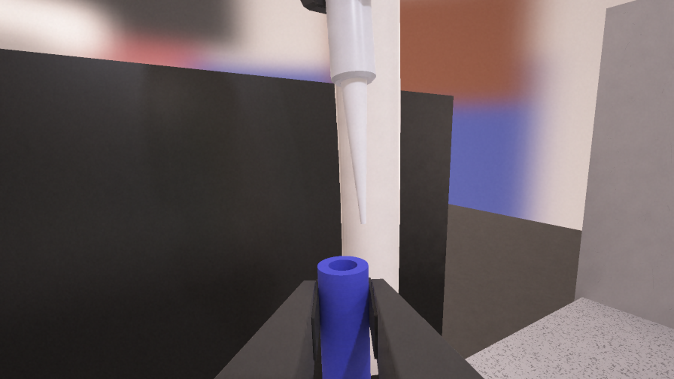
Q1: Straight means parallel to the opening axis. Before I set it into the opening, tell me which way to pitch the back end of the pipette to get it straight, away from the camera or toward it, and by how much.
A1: Toward the camera by 7°
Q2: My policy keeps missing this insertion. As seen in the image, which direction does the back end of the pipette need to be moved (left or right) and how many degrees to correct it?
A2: Right, 2 degrees
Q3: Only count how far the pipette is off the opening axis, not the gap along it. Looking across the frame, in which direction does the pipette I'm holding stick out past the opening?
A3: To the right.
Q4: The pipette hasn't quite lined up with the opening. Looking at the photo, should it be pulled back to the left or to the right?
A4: It should be pulled back to the left.
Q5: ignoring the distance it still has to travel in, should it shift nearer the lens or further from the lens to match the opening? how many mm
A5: further from the lens, 2 mm
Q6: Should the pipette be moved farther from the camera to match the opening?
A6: Yes
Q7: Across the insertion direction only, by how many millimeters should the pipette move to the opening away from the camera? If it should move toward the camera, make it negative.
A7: +2 mm
